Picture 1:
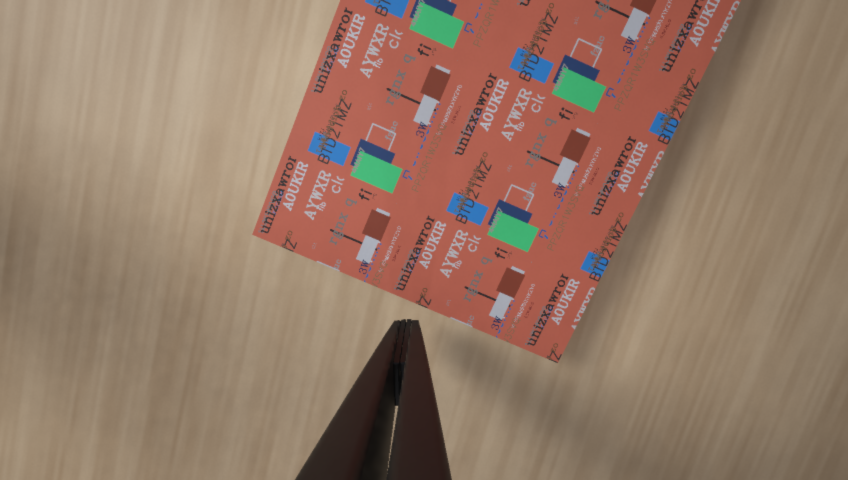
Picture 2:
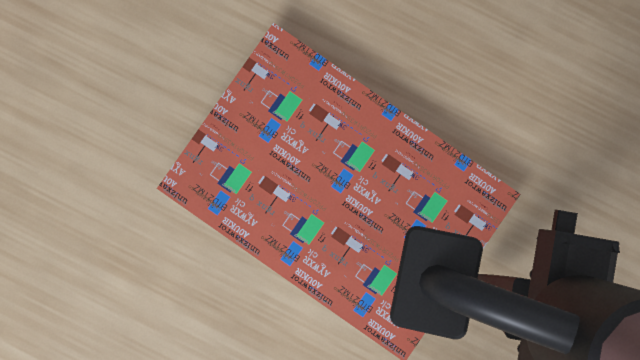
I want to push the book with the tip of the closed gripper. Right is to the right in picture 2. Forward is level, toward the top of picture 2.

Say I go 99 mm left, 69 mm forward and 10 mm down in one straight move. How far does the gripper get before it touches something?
About 7 mm
